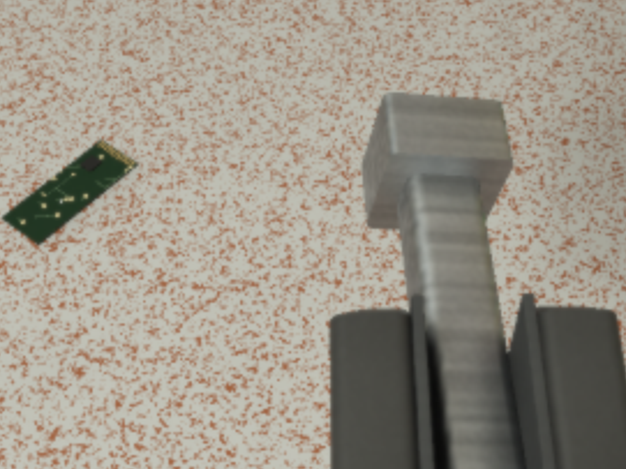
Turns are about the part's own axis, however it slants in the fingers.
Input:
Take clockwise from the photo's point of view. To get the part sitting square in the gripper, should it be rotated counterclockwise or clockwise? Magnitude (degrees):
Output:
Counterclockwise, 10.9°
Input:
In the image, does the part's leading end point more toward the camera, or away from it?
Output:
Away
